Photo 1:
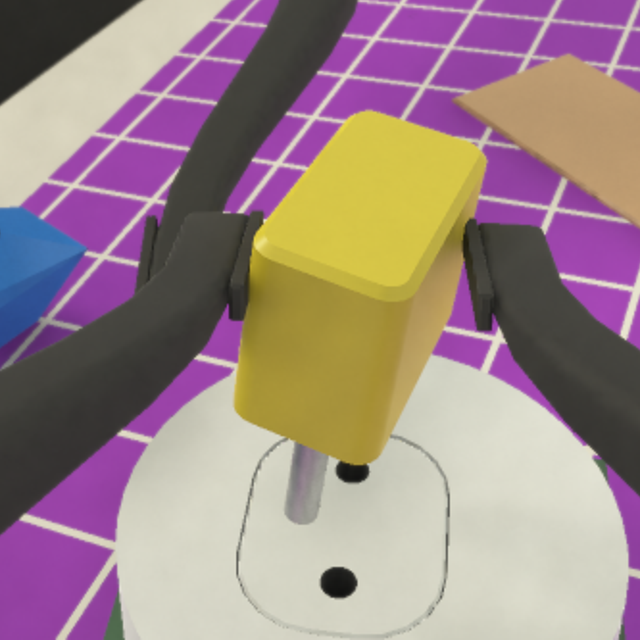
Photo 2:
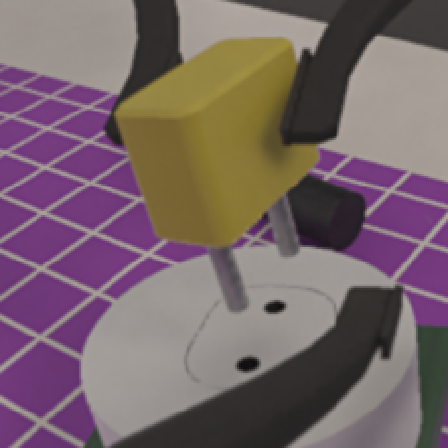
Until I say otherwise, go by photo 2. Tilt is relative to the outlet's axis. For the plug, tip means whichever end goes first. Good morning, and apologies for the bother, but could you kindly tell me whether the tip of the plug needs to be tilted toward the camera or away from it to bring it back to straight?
Away

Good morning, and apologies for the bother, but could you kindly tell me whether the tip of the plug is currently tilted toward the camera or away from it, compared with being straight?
Toward

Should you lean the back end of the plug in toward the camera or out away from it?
toward

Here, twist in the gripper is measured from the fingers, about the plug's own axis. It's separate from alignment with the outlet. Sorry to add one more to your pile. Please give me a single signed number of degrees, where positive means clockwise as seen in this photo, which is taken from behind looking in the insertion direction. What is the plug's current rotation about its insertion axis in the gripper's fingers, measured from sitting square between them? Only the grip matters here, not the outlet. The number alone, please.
20

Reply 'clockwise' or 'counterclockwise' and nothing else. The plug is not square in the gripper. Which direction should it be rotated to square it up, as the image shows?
counterclockwise

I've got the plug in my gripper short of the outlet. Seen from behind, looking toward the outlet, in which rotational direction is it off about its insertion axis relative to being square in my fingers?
Clockwise

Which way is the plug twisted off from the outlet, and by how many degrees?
Clockwise, 16°

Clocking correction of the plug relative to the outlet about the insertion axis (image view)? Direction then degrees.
CCW 16 deg

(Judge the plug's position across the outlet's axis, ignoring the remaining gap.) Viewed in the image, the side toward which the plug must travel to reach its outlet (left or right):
Left

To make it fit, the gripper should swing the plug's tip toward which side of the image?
Left
